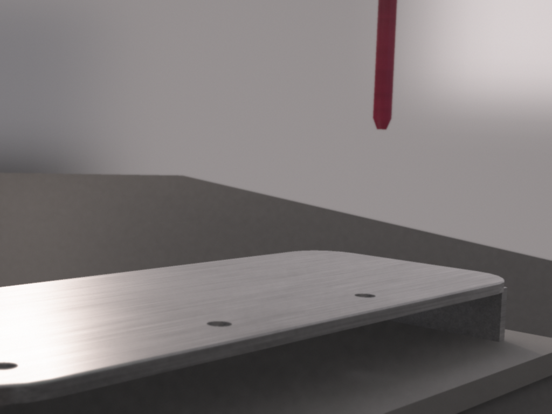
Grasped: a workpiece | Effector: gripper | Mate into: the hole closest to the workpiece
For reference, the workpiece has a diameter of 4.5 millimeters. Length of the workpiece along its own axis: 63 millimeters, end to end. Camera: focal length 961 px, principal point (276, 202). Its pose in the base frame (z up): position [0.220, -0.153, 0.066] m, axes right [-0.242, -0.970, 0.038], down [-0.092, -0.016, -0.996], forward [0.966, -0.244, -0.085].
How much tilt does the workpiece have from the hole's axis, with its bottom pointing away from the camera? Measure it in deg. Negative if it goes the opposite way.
0

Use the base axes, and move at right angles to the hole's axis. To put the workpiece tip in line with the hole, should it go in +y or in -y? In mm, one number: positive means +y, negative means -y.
2.3

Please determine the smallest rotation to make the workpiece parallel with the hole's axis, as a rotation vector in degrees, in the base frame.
[0, 0, 0]
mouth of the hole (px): (365, 295)
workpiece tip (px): (381, 129)
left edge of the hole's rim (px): (354, 294)
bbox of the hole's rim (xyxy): [354, 293, 375, 297]
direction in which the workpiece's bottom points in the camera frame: [-0.04, 1.00, 0.09]
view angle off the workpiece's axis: 90 deg
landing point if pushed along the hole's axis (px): (373, 295)
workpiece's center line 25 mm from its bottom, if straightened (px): (386, 24)
